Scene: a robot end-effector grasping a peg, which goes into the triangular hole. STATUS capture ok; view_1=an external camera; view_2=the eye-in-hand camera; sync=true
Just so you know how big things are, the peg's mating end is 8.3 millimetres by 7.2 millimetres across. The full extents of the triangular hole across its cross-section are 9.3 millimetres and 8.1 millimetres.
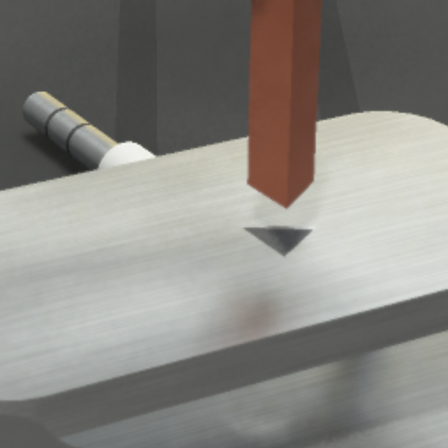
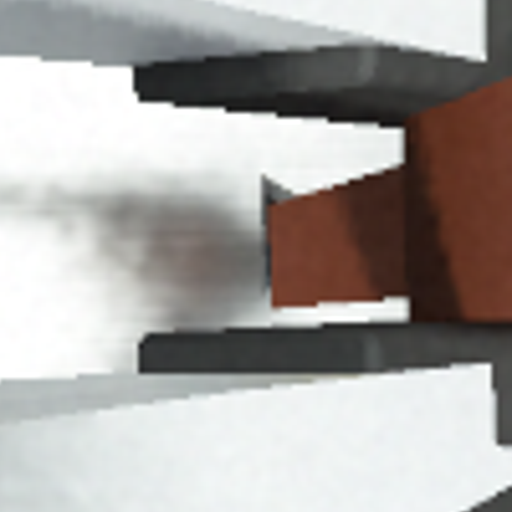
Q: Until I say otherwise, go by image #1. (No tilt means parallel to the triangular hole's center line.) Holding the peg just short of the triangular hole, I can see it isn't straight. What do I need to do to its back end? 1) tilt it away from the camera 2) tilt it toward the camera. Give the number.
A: 1
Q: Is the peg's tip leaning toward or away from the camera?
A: It's leaning away from the camera.
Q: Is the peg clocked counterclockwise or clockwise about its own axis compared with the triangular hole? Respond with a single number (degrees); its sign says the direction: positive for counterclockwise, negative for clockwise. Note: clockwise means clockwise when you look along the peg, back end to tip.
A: 0
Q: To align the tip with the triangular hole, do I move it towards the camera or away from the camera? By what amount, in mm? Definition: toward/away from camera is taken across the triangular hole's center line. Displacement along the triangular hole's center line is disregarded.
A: away, 2.9 mm
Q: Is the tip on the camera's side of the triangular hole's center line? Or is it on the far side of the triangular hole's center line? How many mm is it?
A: camera's side, 2.9 mm
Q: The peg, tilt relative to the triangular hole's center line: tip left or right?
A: right
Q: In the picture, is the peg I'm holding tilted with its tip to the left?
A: No
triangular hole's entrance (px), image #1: (279, 236)
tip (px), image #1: (282, 193)
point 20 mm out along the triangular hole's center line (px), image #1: (297, 90)
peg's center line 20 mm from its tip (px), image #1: (287, 43)
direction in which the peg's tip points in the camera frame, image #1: [0.07, 0.84, 0.54]
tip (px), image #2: (299, 256)
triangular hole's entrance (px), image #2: (296, 233)
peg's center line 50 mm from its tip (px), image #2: (490, 221)
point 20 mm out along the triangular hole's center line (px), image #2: (374, 225)
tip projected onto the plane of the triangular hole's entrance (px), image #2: (273, 258)
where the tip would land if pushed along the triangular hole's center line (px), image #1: (276, 246)
